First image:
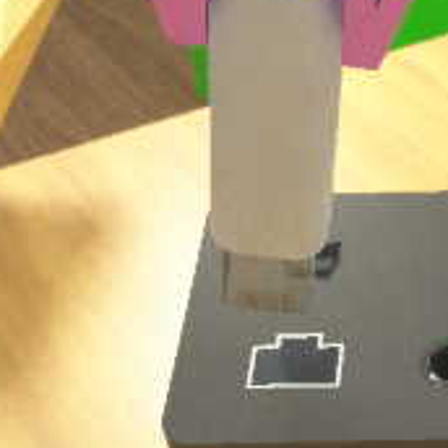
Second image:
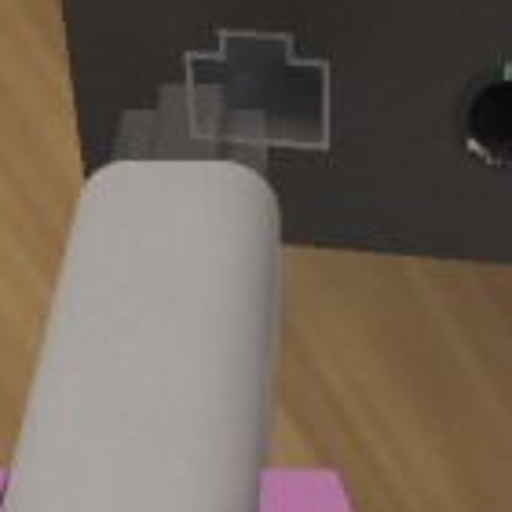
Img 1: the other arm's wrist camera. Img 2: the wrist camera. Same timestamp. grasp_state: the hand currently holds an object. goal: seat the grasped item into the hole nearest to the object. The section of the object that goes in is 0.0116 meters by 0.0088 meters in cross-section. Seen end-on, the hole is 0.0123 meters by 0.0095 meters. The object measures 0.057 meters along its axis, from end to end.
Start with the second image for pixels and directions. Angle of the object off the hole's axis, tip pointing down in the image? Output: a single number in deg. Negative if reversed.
-4

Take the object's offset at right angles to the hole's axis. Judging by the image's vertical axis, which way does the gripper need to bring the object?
Down

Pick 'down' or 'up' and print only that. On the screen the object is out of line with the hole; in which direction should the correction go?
down

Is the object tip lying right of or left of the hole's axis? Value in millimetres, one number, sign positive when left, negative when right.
2.0

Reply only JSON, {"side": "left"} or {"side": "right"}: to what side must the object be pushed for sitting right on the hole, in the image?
{"side": "right"}

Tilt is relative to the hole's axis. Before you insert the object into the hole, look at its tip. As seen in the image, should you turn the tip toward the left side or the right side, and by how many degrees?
The right side, 11 degrees

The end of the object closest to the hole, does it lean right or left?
It leans left.

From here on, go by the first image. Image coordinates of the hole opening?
(295, 366)

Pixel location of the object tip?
(268, 293)

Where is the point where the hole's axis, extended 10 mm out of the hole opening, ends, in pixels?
(285, 317)

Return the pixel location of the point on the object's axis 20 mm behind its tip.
(272, 192)

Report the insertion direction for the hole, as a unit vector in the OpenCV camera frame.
[0.02, 0.67, 0.74]

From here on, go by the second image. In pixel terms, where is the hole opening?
(258, 101)

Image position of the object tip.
(197, 144)

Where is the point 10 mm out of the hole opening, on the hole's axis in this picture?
(230, 147)

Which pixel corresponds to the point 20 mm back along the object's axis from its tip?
(177, 278)

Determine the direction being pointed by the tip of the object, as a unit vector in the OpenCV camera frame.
[0.00, -0.70, 0.72]

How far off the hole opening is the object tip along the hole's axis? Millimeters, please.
13.2 mm

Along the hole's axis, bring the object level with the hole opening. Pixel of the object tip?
(236, 83)

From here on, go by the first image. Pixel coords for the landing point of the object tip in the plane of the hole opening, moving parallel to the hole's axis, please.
(283, 358)

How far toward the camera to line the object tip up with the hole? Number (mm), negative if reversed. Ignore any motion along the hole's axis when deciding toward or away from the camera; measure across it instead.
2.0

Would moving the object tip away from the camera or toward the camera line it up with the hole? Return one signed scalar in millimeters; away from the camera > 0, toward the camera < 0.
-2.0
